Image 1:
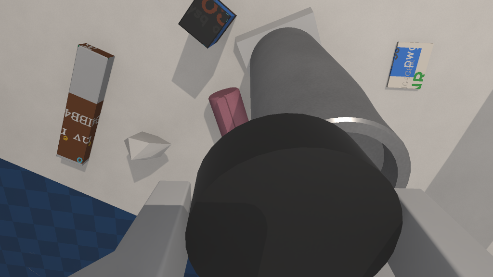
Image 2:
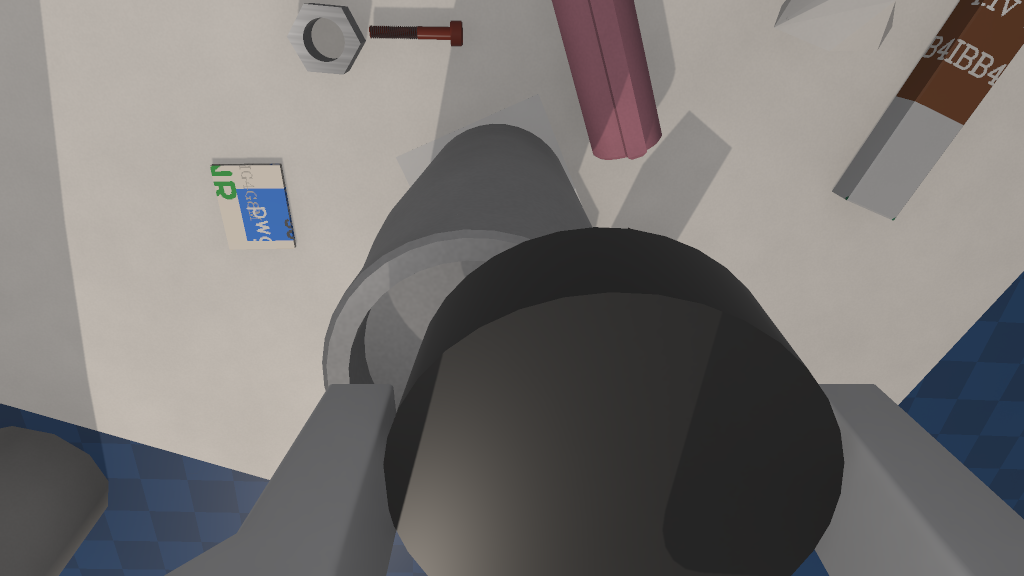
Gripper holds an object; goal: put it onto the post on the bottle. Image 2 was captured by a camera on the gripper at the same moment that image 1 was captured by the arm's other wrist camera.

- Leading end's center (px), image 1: (281, 193)
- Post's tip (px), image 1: (334, 185)
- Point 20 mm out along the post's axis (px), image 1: (355, 236)
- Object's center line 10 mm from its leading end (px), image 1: (287, 215)
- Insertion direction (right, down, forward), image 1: [0.00, -0.51, 0.86]
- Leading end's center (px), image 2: (593, 396)
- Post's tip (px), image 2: (476, 381)
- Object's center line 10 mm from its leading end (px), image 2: (599, 442)
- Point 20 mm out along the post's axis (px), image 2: (467, 465)
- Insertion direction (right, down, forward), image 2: [0.00, -0.35, 0.94]
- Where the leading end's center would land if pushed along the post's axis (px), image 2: (590, 381)
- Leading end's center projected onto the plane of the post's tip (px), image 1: (280, 183)

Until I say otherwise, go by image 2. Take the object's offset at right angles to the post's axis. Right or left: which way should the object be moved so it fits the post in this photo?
left

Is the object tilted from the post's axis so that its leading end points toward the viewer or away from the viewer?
Toward

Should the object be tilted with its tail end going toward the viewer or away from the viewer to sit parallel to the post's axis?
Toward

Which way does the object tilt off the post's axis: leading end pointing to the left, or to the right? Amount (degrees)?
2.9 deg right

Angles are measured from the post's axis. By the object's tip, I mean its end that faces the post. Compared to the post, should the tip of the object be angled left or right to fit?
Left.
